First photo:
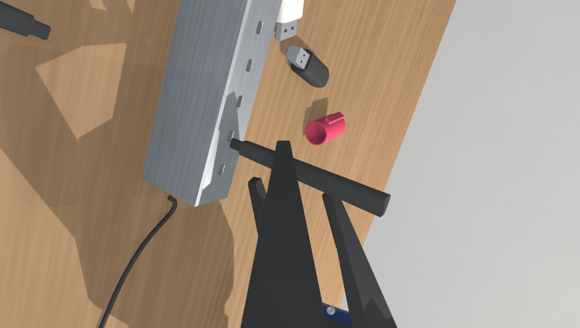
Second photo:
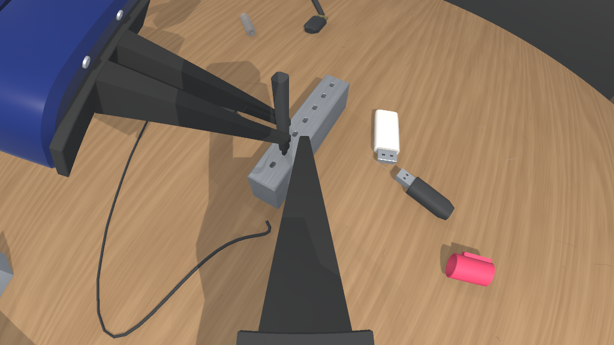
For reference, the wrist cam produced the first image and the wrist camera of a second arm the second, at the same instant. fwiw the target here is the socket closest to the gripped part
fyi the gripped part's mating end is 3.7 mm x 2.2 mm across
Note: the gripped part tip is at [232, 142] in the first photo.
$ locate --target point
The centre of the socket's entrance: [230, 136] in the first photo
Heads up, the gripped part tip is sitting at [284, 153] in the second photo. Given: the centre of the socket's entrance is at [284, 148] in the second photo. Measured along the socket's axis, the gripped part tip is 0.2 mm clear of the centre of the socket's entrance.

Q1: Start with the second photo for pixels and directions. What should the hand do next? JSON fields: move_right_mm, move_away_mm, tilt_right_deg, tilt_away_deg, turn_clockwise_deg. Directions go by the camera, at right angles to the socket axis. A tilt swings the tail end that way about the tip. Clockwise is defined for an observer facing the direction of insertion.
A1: {"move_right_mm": 0.0, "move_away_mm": 3.3, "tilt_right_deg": -1, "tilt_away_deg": -1, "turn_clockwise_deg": 1}
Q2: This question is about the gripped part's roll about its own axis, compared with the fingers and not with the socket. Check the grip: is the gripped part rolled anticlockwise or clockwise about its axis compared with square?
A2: Clockwise
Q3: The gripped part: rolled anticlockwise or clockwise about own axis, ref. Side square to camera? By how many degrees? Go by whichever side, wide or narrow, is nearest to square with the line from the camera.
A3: Unclear from this view: somewhere between 66° clockwise and 19° clockwise. I'd look again from closer, or from another side.
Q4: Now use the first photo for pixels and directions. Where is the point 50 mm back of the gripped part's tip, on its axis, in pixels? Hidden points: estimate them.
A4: [355, 193]
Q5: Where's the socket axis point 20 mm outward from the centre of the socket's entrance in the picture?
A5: [275, 156]
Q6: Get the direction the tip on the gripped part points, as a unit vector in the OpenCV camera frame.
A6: [-0.85, -0.35, 0.41]
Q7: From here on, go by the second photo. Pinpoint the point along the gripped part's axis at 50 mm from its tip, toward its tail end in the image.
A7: [280, 93]
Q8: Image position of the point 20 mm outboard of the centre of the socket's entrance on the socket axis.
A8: [282, 128]
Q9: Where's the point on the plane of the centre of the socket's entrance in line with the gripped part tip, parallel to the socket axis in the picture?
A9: [284, 153]
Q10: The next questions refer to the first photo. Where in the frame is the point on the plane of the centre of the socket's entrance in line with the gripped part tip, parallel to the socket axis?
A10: [231, 142]
